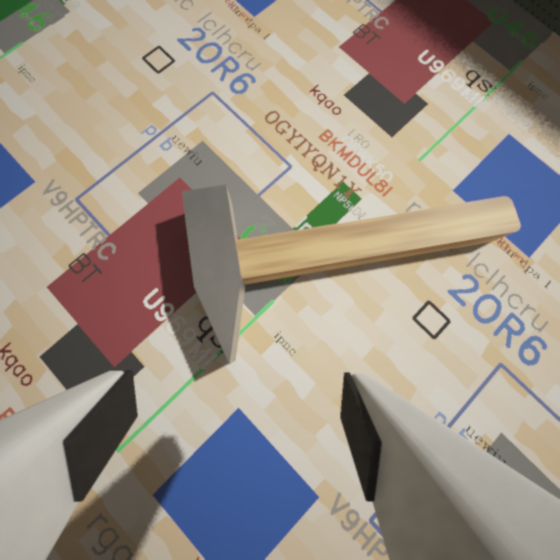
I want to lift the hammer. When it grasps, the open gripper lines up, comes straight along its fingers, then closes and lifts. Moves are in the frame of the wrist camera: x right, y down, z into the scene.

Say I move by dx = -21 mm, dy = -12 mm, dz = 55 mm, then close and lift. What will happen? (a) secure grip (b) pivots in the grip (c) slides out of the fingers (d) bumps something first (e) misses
e

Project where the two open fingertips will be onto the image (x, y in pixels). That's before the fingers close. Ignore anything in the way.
(148, 327) and (277, 329)

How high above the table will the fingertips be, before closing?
36 mm

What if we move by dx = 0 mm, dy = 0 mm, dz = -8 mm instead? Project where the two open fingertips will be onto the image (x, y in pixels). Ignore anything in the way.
(122, 404) and (347, 405)

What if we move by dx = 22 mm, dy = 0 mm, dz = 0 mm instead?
(205, 393) and (409, 394)
